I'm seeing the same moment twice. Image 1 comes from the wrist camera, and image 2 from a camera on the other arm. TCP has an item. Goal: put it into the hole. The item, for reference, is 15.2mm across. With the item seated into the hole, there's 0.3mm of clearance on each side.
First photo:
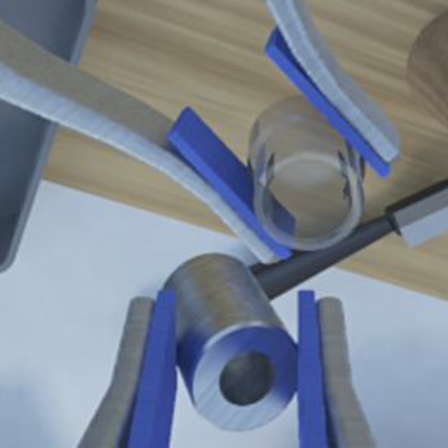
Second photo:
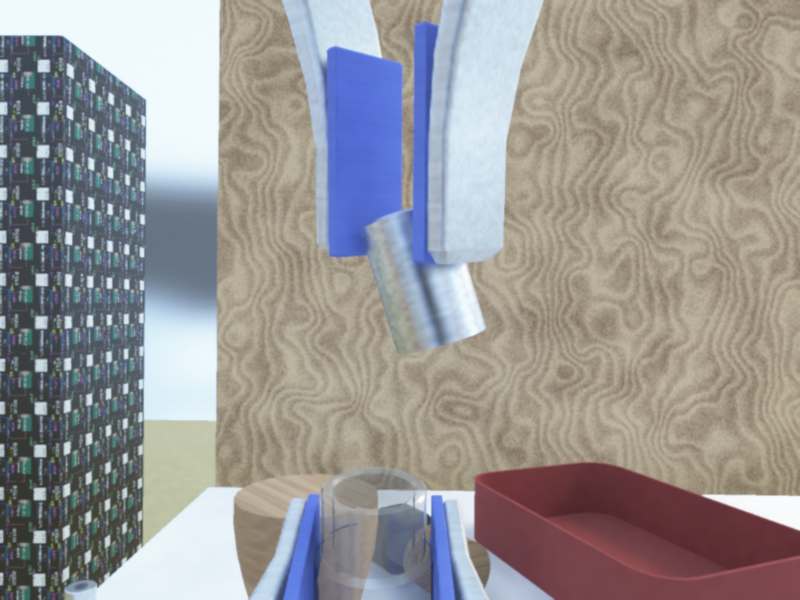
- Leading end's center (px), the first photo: [208, 301]
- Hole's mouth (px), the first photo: [309, 202]
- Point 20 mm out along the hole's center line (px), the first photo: [314, 263]
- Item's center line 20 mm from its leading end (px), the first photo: [244, 372]
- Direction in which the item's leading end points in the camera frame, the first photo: [-0.30, -0.15, 0.94]
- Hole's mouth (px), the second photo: [373, 487]
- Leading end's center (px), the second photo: [441, 340]
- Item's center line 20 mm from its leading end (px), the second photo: [406, 223]
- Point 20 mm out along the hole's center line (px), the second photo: [373, 385]
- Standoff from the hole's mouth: 31.0 mm
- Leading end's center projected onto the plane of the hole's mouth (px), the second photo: [438, 517]
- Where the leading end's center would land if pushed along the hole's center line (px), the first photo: [218, 199]

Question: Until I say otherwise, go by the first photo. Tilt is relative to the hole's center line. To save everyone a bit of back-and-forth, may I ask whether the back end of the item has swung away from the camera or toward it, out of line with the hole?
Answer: Toward

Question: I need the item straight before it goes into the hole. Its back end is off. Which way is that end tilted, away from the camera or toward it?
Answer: Toward the camera.

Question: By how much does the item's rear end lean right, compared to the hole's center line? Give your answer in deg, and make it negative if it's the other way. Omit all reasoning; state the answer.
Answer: 17

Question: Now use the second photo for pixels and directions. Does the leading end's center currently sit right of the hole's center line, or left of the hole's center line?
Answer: Right
